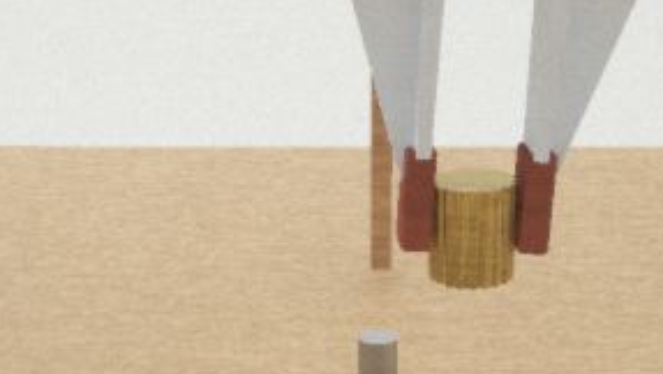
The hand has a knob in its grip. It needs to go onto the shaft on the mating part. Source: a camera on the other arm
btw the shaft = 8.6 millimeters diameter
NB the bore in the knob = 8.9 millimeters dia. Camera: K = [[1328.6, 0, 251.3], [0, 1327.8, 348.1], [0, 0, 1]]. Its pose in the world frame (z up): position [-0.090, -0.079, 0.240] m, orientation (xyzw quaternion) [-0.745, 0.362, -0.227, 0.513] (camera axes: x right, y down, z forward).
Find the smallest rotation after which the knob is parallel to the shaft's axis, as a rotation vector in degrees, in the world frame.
[-1, 2, 0]
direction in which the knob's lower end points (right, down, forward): [0.04, 0.91, 0.40]

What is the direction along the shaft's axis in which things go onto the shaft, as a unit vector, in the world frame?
[0.00, 0.00, -1.00]

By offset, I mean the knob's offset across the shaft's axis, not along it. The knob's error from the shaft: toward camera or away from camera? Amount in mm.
Away from camera, 6 mm.

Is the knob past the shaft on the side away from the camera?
Yes
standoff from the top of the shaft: 13 mm

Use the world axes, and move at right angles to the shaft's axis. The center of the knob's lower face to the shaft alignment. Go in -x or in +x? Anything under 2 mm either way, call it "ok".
-x
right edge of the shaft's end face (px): [397, 337]
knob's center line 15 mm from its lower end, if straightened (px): [472, 207]
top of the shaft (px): [377, 337]
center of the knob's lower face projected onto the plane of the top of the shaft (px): [469, 328]
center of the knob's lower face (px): [470, 274]
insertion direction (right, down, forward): [0.03, 0.93, 0.37]
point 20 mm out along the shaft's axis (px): [378, 249]

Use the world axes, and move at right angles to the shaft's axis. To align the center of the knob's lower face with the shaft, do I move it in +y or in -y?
+y
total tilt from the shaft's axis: 2°
